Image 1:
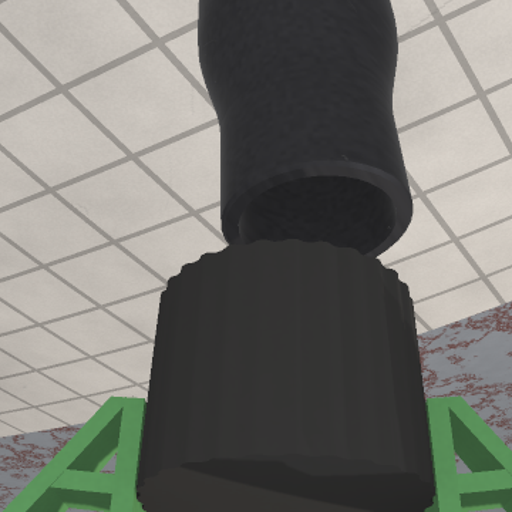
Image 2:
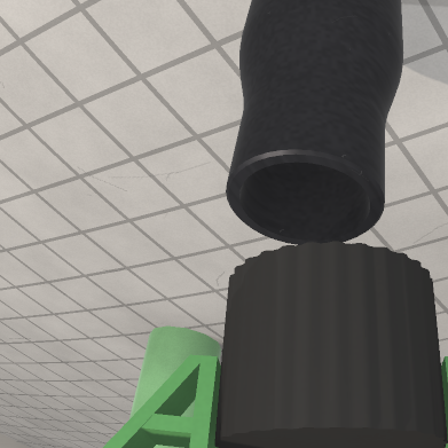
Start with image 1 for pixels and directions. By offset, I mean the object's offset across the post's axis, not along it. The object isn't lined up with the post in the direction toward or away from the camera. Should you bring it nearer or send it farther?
Farther
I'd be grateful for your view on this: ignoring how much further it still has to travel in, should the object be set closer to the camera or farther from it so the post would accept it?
farther
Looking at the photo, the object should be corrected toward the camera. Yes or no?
No
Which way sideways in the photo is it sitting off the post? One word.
left
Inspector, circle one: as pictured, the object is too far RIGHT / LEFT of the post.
Left
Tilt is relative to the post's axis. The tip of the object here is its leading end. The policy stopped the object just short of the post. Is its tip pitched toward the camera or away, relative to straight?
Its tip is pitched away from the camera.
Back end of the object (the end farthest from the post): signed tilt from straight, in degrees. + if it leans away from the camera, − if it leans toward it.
-4°
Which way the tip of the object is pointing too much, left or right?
It points too much to the right.
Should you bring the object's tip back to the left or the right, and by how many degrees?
The left, 3°
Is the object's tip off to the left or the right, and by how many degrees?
The right, 3°
